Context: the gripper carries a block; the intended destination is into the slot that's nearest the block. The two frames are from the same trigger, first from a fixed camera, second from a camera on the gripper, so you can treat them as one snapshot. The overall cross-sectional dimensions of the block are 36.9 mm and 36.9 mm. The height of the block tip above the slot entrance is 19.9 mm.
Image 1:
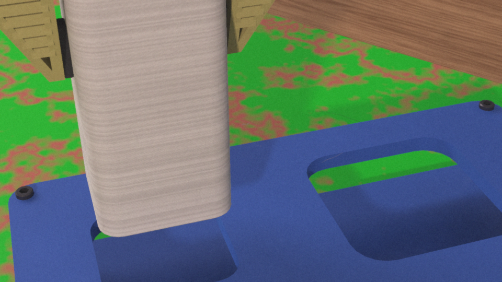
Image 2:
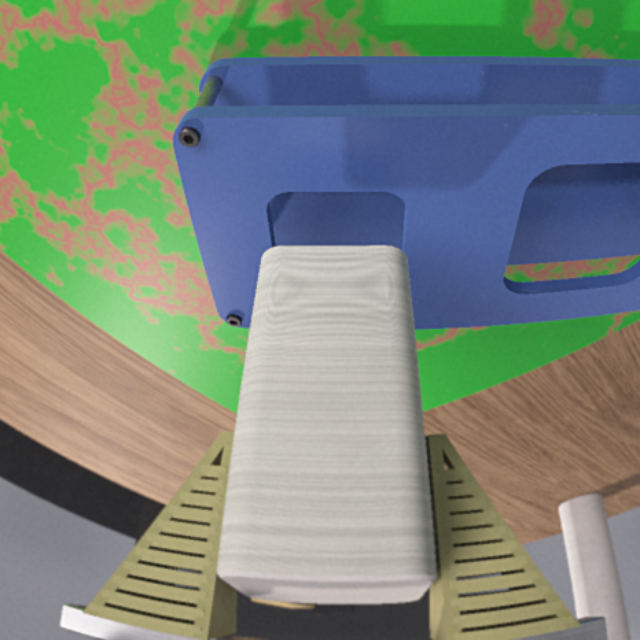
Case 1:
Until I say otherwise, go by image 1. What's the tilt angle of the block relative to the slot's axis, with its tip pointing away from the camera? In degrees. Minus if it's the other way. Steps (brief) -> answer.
Tip at (156, 189)
50 mm back along its center line: (142, 31)
If it were straight, that would be at (140, 31)
The difference has a component of 0.0 px away from the camera
At about 1.74 px/mm, that's 0.0 / 1.74 = 0.0 mm
Its back end leans asin(0.0 / 50) = 0° that way
=> 0
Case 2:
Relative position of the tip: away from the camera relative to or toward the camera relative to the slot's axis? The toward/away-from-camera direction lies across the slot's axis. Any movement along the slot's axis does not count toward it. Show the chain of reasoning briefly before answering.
Image 1: tip at (156, 189), slot at (162, 245)
Image 2: tip at (335, 291), slot at (337, 243)
Let g be the gap along the axis, d the offset away from image 1's camera, and s the offset to the right in image 1
s ≈ -0.1 mm
In image 1 it looks 15.9 mm out along the axis: 0.75 g + 0.66 d = 15.9
In image 2 it looks 13.1 mm out along the axis: 0.71 g - 0.7 d + 0.06 s = 13.1
Solving: g = 19.9 mm, d = 1.5 mm
=> Away
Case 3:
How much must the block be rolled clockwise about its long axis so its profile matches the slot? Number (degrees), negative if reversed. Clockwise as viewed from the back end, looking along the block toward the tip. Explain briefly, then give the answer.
Across its tip, its midline runs from (95, 201) to (216, 178)
Matched to the slot, that would run from (95, 201) to (216, 178)
So it's rolled about 0°
=> 0
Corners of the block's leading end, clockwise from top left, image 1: (86, 166), (201, 146), (233, 214), (104, 240)
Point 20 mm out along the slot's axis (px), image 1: (157, 192)
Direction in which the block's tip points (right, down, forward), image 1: [0.01, 0.83, 0.56]
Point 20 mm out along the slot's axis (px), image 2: (335, 294)
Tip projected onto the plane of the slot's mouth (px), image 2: (337, 239)
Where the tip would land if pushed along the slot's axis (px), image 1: (162, 242)
